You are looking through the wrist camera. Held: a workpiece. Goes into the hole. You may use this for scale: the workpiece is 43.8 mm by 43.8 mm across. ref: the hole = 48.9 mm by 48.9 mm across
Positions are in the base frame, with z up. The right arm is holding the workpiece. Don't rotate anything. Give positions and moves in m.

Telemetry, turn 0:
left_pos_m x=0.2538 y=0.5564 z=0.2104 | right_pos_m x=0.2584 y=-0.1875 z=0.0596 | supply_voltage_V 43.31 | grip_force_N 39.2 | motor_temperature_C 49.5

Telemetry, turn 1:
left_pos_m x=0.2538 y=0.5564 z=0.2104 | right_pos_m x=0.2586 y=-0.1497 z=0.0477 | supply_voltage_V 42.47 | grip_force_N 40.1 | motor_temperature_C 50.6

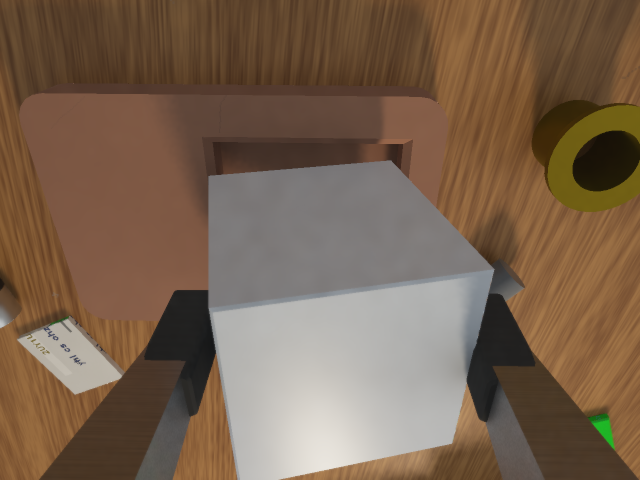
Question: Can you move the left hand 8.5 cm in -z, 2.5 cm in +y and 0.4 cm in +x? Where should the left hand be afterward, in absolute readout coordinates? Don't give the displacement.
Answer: x=0.2578 y=0.5814 z=0.1254

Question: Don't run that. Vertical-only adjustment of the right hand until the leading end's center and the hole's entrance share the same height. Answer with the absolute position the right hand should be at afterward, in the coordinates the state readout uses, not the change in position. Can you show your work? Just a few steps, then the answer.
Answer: Now at x=0.2586 y=-0.1497 z=0.0477
Move by x=0.0000 y=0.0000 z=-0.0090
x: 0.2586 + 0.0000 = 0.2586
y: -0.1497 + 0.0000 = -0.1497
z: 0.0477 - 0.0090 = 0.0387
=> x=0.2586 y=-0.1497 z=0.0387
